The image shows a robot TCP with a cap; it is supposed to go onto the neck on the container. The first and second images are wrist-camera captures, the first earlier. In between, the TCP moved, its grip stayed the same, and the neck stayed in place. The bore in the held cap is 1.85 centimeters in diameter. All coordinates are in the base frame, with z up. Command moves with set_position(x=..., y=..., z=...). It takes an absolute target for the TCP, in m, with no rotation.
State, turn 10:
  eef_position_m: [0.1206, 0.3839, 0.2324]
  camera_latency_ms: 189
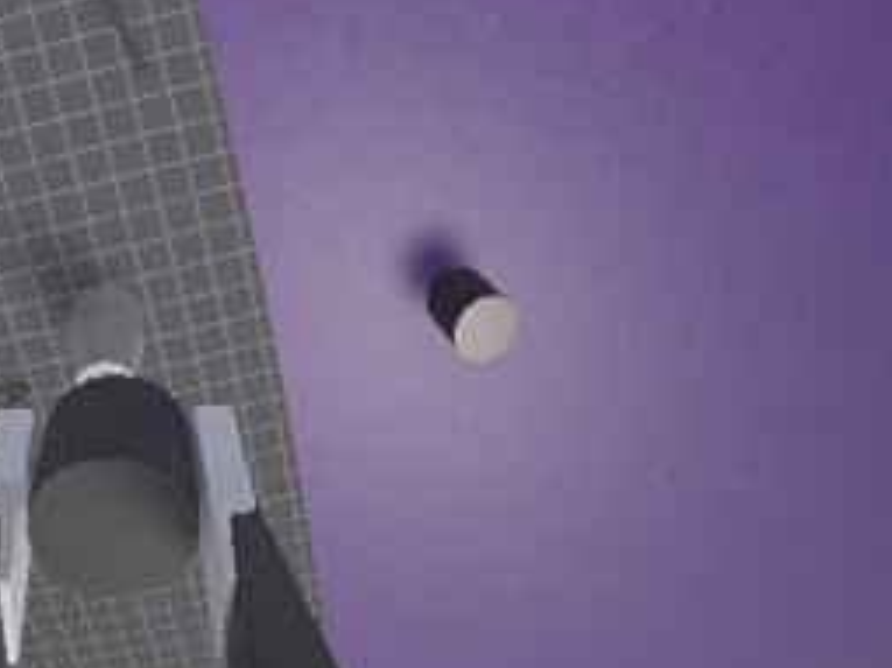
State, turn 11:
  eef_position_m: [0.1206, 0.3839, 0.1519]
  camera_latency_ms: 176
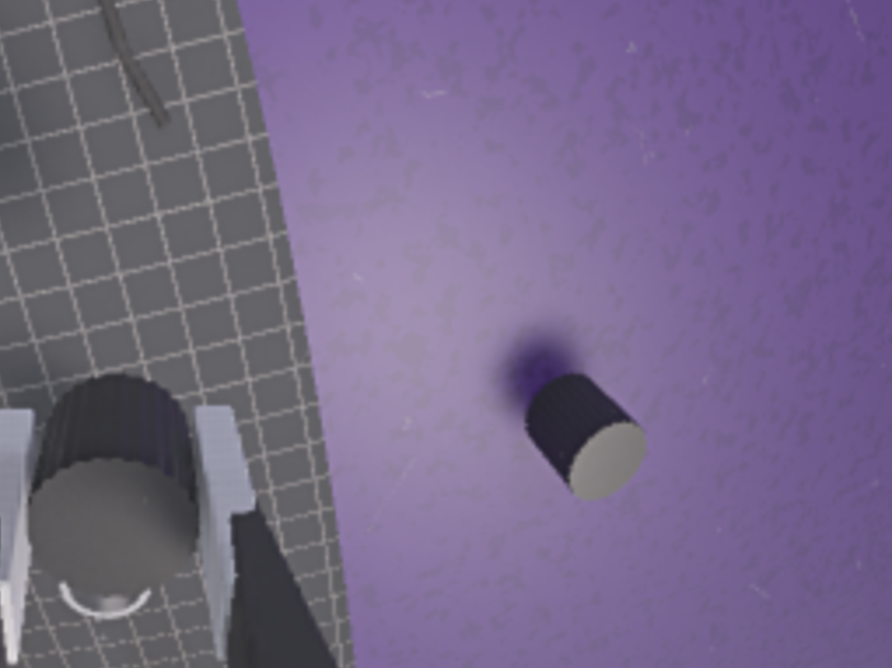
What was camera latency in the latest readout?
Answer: 176 ms
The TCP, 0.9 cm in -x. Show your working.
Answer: Now at [0.1206, 0.3839, 0.1519]
Move by [-0.0090, 0.0000, 0.0000]
x: 0.1206 - 0.0090 = 0.1116
y: 0.3839 + 0.0000 = 0.3839
z: 0.1519 + 0.0000 = 0.1519
Answer: set_position(x=0.1116, y=0.3839, z=0.1519)
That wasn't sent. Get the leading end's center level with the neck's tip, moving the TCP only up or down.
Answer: set_position(x=0.1206, y=0.3839, z=0.1434)
